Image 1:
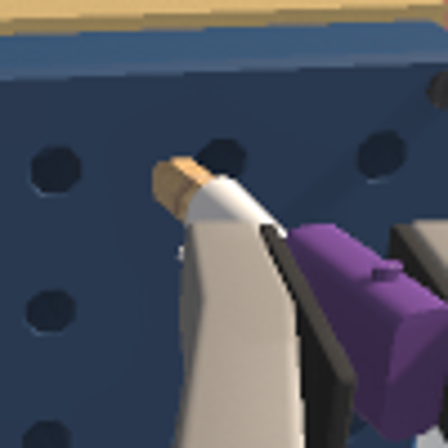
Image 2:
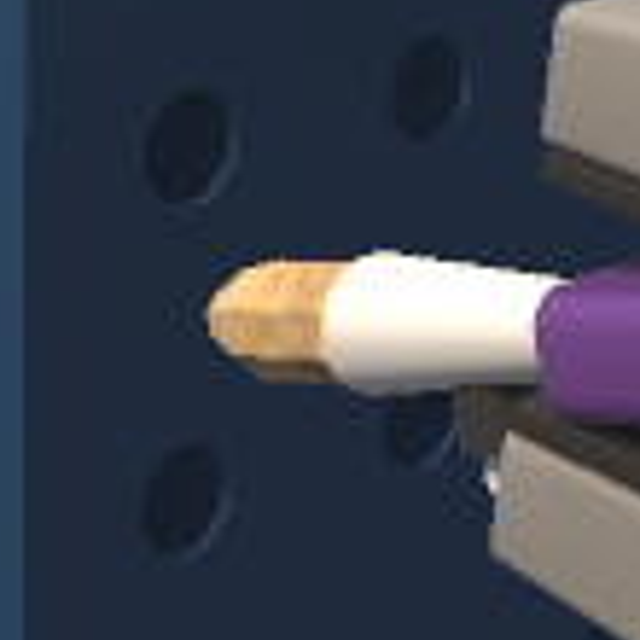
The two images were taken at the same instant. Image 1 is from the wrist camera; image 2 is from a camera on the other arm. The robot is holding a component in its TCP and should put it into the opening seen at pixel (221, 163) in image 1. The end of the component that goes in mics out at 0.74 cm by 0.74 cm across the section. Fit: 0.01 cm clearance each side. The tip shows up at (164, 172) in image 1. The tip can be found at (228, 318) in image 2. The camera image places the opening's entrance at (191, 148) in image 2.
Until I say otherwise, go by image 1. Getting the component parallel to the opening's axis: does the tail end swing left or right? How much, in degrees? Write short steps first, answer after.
Tip at (164, 172)
50 mm back along its center line: (383, 347)
If it were straight, that would be at (291, 358)
The difference has a component of 97.2 px right
At about 8.88 px/mm, that's 97.2 / 8.88 = 10.9 mm
Its tail end leans asin(10.9 / 50) = 13° that way, so its tip points left
=> left, 13°
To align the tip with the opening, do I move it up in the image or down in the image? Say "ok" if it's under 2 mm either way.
ok
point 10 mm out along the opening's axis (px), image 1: (243, 191)
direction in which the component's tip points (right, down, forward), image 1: [-0.33, -0.34, 0.88]
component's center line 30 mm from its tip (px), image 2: (560, 329)
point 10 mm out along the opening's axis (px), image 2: (293, 178)
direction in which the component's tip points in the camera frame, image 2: [-0.71, 0.08, 0.70]
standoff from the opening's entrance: 5.5 mm
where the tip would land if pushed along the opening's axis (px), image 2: (174, 299)
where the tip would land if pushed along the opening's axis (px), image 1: (154, 158)
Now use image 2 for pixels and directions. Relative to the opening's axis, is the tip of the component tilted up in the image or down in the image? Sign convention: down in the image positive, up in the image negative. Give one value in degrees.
12
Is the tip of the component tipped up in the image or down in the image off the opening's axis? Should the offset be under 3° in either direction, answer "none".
down
